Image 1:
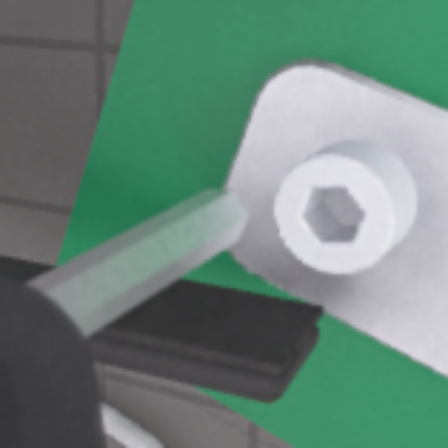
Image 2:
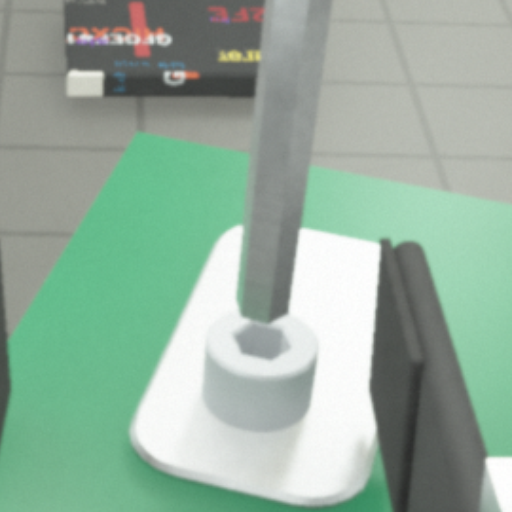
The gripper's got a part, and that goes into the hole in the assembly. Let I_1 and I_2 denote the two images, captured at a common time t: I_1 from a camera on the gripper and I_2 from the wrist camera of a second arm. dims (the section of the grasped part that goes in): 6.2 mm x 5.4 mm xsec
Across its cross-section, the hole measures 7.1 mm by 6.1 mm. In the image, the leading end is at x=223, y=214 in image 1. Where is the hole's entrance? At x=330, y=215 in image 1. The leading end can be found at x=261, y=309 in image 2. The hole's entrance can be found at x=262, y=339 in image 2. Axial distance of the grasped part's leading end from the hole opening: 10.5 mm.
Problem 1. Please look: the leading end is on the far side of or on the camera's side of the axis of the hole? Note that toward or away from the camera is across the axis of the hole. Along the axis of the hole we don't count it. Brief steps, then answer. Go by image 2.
Image 2: leading end at x=261, y=309, hole at x=262, y=339
Image 1: leading end at x=223, y=214, hole at x=330, y=215
Let g be the gap along the axis, d the offset away from image 2's camera, and s the offset to the right in image 2
s ≈ -0.5 mm
In image 2 it looks 3.2 mm out along the axis: 0.78 g + 0.63 d = 3.2
In image 1 it looks 8.6 mm out along the axis: 0.43 g - 0.56 d + 0.71 s = 8.6
Solving: g = 10.5 mm, d = -7.9 mm
So: Camera's side
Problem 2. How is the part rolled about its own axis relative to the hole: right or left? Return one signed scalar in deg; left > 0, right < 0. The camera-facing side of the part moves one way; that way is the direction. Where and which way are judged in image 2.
4
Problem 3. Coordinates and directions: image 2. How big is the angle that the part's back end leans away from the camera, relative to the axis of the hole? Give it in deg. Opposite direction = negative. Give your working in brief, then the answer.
If it were straight, the part would be seen about 52° from end-on
It's seen about 52° from end-on
Its back end leans 52 - 52 = 0°
So: 0
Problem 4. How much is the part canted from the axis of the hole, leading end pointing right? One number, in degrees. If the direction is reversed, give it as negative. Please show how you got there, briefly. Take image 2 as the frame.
Leading end at x=261, y=309
30 mm back along its center line: x=291, y=57
If it were straight, that would be at x=290, y=55
The difference has a component of 1.9 px right
At about 10.75 px/mm, that's 1.9 / 10.75 = 0.2 mm
Its back end leans asin(0.2 / 30) = 0° that way
So: 0
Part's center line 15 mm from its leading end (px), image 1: x=152, y=255
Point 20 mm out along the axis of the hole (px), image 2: x=279, y=195
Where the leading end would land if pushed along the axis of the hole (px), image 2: x=253, y=383
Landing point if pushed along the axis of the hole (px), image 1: x=264, y=190
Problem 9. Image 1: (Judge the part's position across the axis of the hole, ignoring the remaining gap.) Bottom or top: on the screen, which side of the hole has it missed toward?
top
